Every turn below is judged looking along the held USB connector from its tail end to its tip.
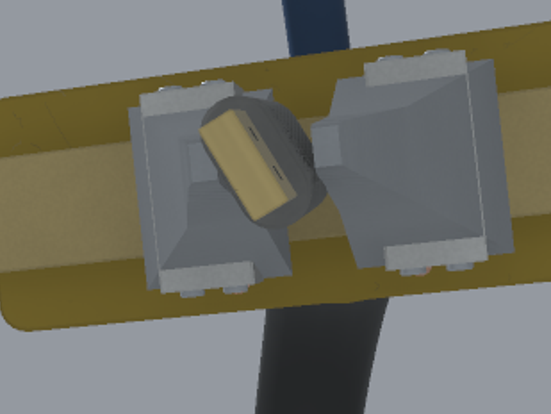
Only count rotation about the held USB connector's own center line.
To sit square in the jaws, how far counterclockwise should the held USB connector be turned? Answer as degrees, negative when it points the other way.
25
